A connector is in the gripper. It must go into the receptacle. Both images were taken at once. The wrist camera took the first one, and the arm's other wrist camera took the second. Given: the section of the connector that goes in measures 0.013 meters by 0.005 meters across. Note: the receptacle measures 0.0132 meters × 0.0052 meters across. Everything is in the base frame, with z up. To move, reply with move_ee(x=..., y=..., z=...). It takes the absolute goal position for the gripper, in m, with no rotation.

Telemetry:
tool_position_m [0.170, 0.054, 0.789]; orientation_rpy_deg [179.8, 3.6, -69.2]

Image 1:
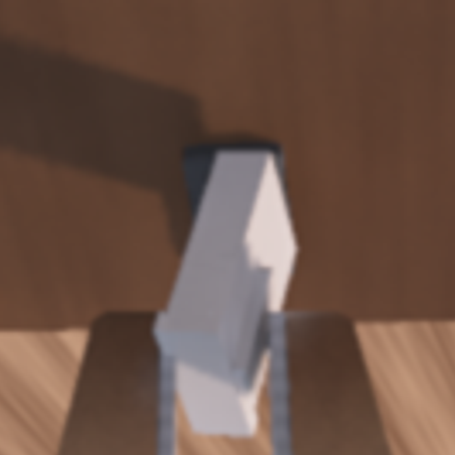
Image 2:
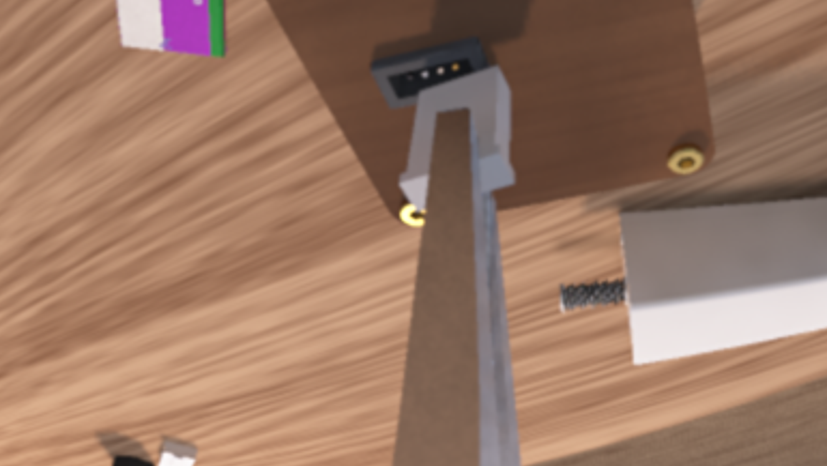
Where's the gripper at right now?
[0.170, 0.054, 0.789]
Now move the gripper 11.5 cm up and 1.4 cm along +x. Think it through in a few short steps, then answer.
Now at [0.170, 0.054, 0.789]
Move by [0.014, 0.000, 0.115]
x: 0.170 + 0.014 = 0.184
y: 0.054 + 0.000 = 0.054
z: 0.789 + 0.115 = 0.904
=> move_ee(x=0.184, y=0.054, z=0.904)
